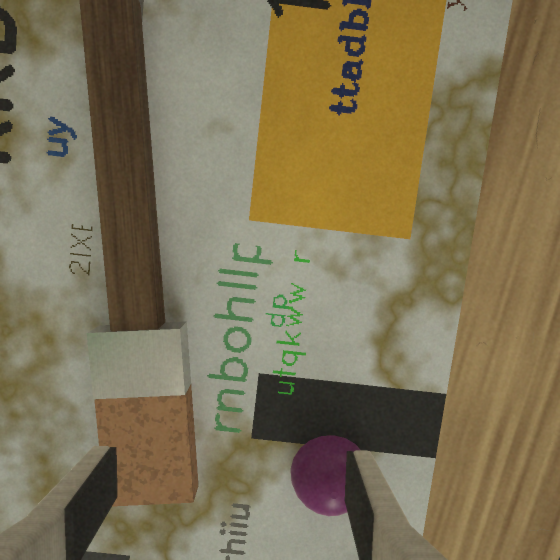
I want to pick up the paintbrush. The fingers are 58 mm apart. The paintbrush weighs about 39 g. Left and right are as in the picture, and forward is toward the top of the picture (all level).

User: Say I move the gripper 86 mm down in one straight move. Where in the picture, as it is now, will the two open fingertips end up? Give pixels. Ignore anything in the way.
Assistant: [184, 366] and [316, 369]

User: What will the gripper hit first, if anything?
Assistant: The paintbrush
